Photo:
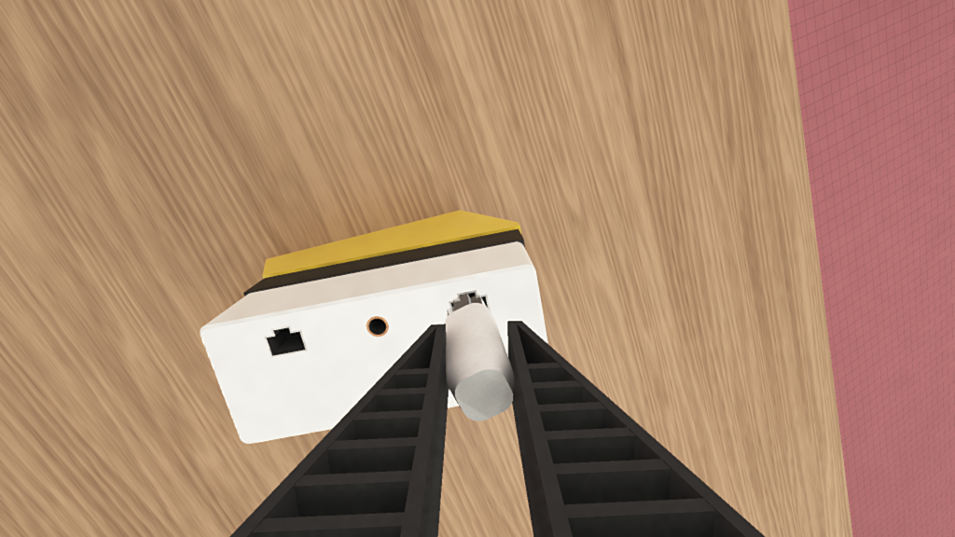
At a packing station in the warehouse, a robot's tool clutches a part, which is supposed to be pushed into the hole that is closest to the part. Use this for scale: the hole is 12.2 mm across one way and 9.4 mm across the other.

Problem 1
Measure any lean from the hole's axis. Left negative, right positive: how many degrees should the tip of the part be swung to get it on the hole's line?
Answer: 4°
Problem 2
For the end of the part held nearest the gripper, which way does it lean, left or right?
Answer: right
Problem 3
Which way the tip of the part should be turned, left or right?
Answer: It should be turned to the right.
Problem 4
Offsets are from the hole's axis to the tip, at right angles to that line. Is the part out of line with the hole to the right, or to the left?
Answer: left
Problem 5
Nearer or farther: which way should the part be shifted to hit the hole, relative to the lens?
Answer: Farther
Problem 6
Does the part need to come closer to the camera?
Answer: No.
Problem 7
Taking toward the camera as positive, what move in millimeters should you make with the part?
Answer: -4.1 mm
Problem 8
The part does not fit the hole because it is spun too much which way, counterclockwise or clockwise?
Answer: counterclockwise
